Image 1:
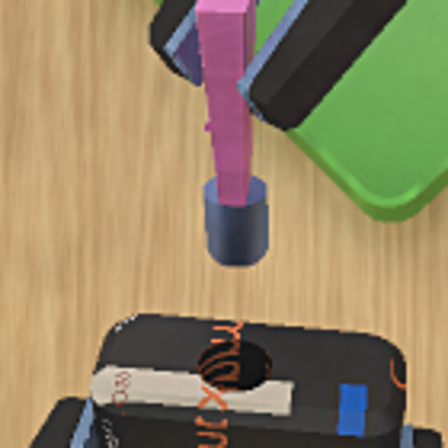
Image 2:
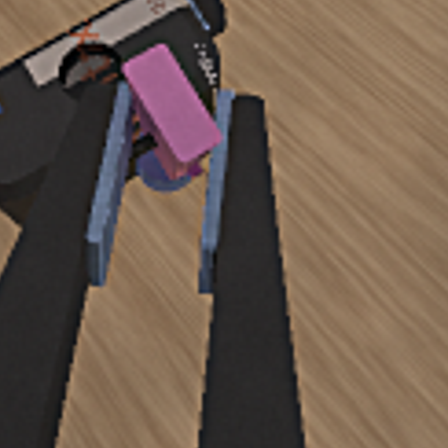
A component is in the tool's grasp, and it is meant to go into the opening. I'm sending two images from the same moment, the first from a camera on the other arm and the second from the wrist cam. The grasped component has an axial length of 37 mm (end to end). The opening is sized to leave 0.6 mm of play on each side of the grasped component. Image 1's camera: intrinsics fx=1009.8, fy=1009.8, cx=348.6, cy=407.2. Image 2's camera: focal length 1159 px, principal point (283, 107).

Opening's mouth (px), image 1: (235, 365)
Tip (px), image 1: (238, 252)
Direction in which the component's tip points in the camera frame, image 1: [-0.04, 0.73, 0.68]
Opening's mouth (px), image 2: (91, 72)
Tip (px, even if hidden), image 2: (165, 163)
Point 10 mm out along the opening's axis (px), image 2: (84, 51)
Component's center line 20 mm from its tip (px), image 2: (169, 134)
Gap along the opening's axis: 3.9 mm
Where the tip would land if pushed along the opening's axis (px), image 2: (167, 169)
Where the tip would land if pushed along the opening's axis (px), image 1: (237, 273)
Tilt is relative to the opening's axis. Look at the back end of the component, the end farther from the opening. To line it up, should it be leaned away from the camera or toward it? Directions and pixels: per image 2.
Away
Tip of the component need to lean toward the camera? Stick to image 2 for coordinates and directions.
Yes
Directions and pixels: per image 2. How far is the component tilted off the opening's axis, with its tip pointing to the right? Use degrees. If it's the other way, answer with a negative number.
-3
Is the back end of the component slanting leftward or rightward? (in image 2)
It slants rightward.
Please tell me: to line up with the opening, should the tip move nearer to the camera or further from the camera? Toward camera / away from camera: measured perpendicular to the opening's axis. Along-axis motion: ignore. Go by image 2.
Further
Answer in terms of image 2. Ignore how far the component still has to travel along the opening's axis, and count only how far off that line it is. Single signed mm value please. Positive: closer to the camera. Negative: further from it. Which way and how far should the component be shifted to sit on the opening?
-17.7
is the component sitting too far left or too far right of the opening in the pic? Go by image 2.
too far right
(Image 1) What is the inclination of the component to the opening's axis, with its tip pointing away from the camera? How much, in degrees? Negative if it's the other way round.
-4
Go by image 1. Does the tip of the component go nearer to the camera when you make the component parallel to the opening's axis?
No
